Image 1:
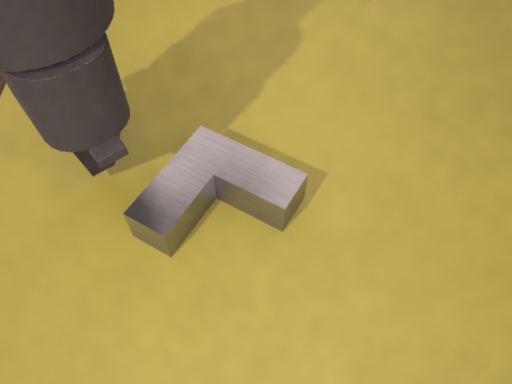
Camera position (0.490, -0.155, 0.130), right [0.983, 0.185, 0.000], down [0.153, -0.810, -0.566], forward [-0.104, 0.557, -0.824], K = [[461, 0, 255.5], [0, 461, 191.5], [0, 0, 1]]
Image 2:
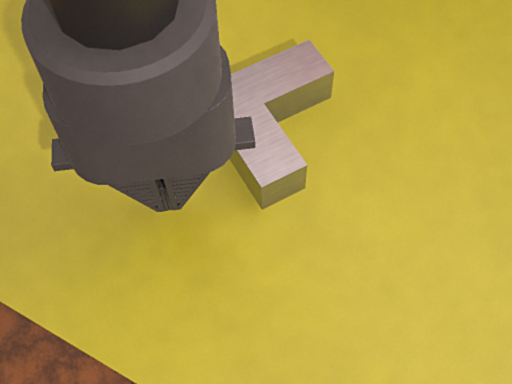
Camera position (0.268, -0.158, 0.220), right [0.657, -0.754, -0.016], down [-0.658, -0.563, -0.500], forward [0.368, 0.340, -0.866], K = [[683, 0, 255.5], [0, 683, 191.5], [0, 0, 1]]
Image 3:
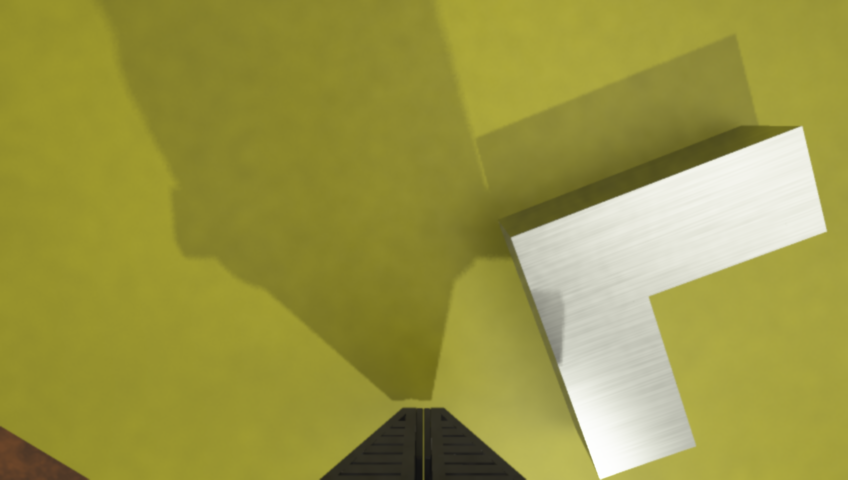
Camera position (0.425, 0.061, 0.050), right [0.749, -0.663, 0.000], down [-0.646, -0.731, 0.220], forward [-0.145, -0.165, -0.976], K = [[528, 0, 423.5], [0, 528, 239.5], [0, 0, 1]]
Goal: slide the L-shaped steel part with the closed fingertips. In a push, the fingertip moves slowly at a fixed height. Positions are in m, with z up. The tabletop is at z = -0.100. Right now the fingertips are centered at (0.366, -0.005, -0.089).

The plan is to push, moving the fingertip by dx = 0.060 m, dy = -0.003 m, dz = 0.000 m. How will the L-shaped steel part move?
It slides along with almost no turn.

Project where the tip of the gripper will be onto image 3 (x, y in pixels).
(590, 308)

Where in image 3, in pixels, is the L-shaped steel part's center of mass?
(632, 283)
